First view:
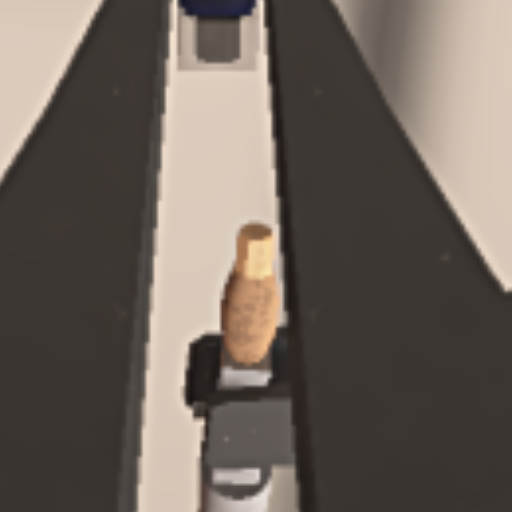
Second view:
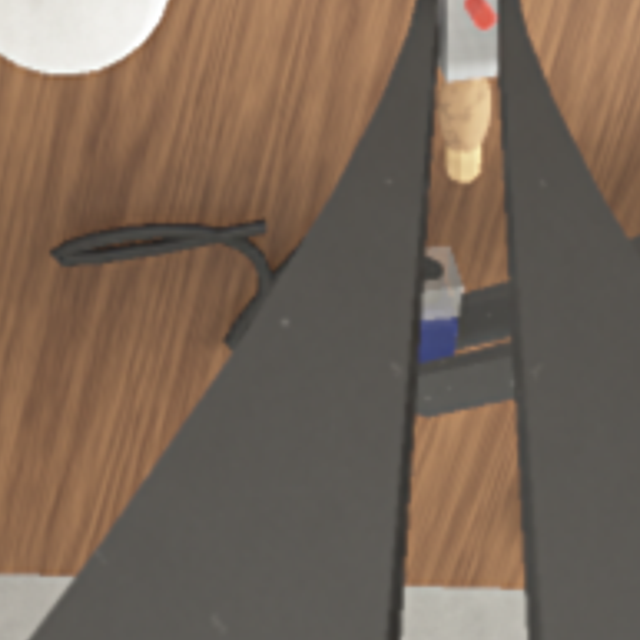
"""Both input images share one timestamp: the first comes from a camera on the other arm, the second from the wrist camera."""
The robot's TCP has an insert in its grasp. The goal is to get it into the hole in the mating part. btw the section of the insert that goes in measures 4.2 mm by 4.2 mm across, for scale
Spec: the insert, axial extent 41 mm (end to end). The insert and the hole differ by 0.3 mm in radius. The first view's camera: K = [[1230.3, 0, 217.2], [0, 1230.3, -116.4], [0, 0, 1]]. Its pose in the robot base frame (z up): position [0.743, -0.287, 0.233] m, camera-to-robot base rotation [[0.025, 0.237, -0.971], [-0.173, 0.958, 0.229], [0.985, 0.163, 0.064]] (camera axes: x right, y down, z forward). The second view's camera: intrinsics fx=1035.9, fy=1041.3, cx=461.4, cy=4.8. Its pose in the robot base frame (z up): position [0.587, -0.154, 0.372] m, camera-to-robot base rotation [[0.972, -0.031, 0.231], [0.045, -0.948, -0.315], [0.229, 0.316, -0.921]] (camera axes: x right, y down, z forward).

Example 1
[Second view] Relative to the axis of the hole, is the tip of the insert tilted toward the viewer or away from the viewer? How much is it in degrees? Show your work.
If it were straight, the insert would be seen about 53° from end-on
It's seen about 56° from end-on
Its rear end leans 56 - 53 = 3° away from the viewer, so its tip points toward the viewer
So: 3° toward
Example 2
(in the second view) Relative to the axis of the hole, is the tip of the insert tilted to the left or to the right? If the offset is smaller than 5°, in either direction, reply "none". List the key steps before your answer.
Tip at x=462, y=174
20 mm back along its center line: x=466, y=39
If it were straight, that would be at x=476, y=44
The difference has a component of 9.9 px to the left
At about 8.01 px/mm, that's 9.9 / 8.01 = 1.2 mm
Its rear end leans asin(1.2 / 20) = 3° that way, so its tip points to the right
So: none
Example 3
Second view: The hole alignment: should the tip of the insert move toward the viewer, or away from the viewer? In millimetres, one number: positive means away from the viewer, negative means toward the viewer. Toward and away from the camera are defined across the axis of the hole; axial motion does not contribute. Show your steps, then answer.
The second view: tip at x=462, y=174, hole at x=427, y=268
The first view: tip at x=256, y=231, hole at x=217, y=55
Let g be the gap along the axis, d the offset away from the second view's camera, and s the offset to the right in the second view
s ≈ 3.7 mm
In the second view it looks 12.5 mm out along the axis: 0.74 g + 0.67 d - 0.01 s = 12.5
In the first view it looks 4.4 mm across the axis (right is positive): -0.96 d + 0.29 s = 4.4
Solving: g = 20.1 mm, d = -3.5 mm
So: 3.5
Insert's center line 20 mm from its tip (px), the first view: x=243, y=381
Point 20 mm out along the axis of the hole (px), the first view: x=217, y=219
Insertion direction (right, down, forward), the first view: [0.00, -0.97, -0.24]
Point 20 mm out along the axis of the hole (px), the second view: x=437, y=156
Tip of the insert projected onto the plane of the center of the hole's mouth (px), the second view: x=450, y=288
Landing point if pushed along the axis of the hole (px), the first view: x=257, y=64
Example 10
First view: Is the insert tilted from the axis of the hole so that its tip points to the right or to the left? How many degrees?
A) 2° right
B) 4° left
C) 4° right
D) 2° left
C
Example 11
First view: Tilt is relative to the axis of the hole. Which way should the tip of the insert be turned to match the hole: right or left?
Left
